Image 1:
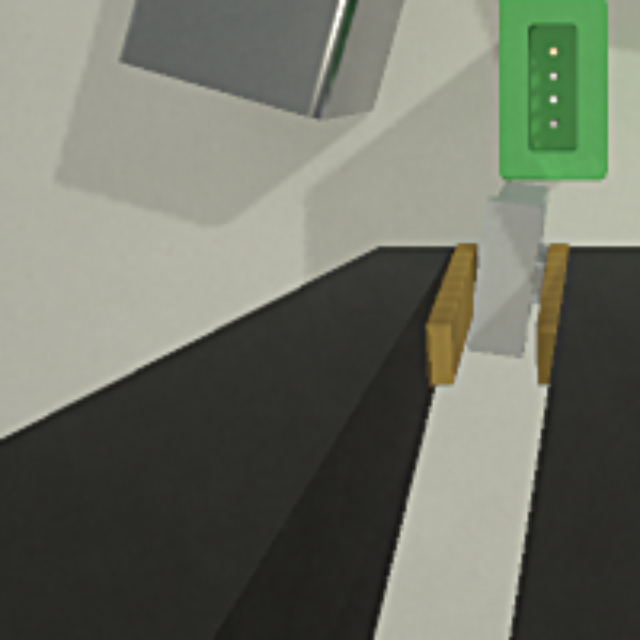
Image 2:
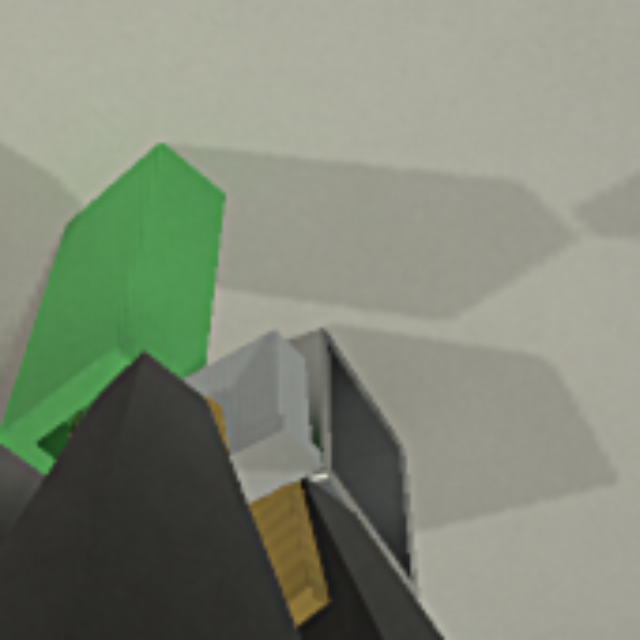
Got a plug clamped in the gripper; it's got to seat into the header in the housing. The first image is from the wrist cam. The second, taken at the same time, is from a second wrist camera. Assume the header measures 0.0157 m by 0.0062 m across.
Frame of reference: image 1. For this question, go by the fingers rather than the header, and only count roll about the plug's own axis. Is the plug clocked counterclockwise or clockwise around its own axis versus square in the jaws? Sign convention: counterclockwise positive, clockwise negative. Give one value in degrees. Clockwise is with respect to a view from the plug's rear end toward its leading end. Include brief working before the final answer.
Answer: Across its leading end, its midline runs from (497, 239) to (542, 246)
Square in the fingers, that would run from (497, 242) to (542, 242)
So it's rolled about 8° clockwise
Answer: -8
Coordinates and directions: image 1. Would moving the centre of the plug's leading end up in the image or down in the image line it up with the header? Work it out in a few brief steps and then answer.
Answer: Leading end at (519, 242), header at (552, 88)
Gap along the axis ≈ 0.6 mm
Pushed straight in, it lands at (520, 241)
Its miss has a component of 153.7 px down in the image
Scale that way ≈ 8.09 px/mm
Offset = 153.7 / 8.09 = 19.0 mm
Answer: up
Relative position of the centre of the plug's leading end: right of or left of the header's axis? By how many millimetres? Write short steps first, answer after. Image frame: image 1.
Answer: Leading end at (519, 242), header at (552, 88)
Gap along the axis ≈ 0.6 mm
Pushed straight in, it lands at (520, 241)
Its miss has a component of 32.9 px left
Scale that way ≈ 8.12 px/mm
Offset = 32.9 / 8.12 = 4.1 mm
Answer: 4.1 mm left
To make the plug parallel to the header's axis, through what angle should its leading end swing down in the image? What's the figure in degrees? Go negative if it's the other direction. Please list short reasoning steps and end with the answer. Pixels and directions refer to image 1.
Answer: Leading end at (519, 242)
10 mm back along its center line: (510, 265)
If it were straight, that would be at (511, 260)
The difference has a component of 5.1 px down in the image
At about 8.88 px/mm, that's 5.1 / 8.88 = 0.6 mm
Its rear end leans asin(0.6 / 10) = 3° that way, so its leading end points up in the image
Answer: 3
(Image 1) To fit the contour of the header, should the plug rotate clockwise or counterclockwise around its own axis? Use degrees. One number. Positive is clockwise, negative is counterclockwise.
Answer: -8
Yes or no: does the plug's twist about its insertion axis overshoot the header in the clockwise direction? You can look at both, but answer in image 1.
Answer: Yes
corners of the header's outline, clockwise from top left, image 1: (527, 24), (578, 24), (578, 152), (527, 152)
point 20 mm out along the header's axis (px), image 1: (540, 93)
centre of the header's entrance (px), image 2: (94, 428)
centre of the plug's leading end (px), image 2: (234, 374)
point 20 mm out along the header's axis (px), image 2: (61, 576)
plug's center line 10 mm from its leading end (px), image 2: (233, 442)
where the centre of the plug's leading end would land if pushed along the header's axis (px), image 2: (234, 370)
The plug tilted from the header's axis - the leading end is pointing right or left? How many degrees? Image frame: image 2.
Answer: 2 deg left
